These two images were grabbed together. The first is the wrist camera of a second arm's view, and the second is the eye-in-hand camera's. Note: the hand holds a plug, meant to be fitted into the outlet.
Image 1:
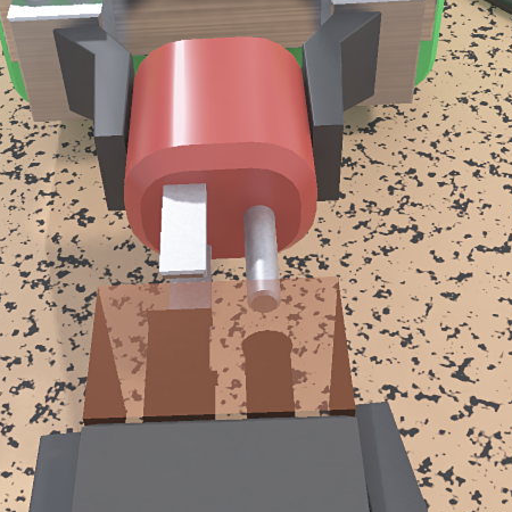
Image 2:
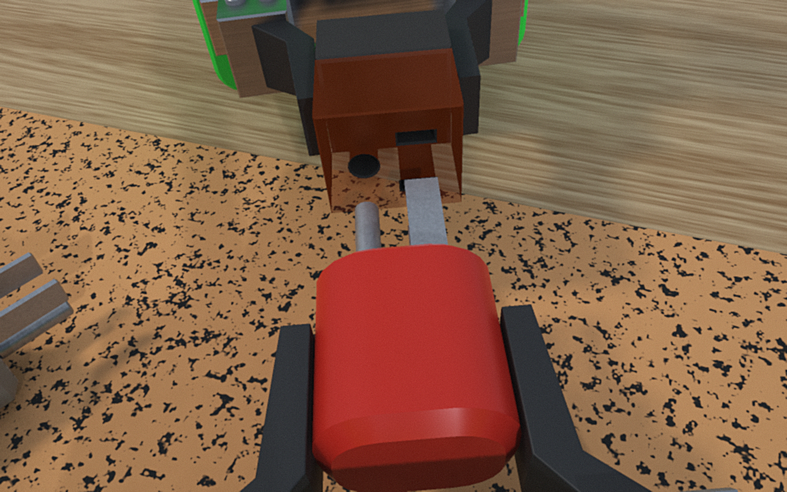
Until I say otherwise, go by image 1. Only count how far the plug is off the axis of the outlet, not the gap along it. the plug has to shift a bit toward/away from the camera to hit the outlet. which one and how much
toward, 2 mm
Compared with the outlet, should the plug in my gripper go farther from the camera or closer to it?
It should go closer to the camera.
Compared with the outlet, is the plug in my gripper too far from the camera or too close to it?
It's too far from the camera.
